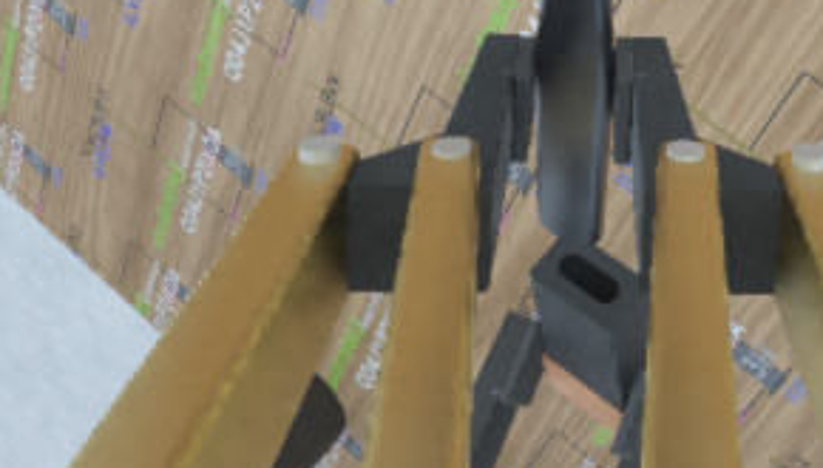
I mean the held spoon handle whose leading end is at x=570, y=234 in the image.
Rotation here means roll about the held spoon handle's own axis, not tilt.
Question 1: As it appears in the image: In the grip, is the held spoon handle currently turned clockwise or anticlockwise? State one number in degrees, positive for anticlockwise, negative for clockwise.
-22.5

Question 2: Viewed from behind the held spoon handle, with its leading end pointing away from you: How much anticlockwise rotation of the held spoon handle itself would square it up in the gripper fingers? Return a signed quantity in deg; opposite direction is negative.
22.5
